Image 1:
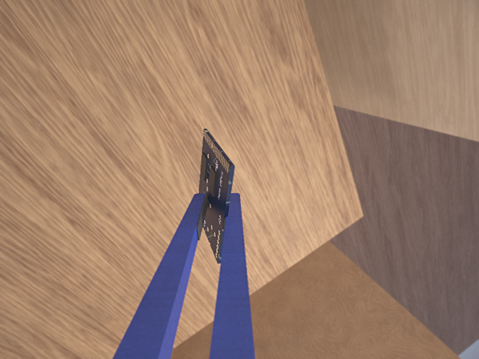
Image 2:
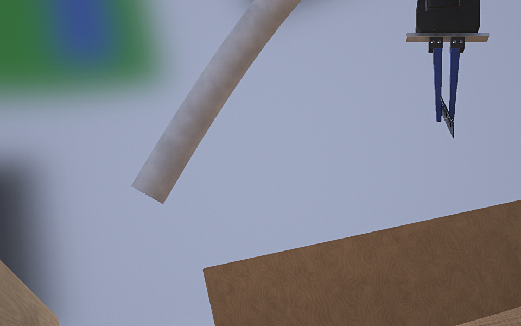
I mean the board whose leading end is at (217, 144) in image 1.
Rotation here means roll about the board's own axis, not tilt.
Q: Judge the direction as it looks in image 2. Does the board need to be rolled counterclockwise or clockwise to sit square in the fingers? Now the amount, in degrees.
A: clockwise, 22°
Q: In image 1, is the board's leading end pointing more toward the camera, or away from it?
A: toward
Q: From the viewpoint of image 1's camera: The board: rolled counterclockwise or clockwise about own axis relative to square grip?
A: counterclockwise
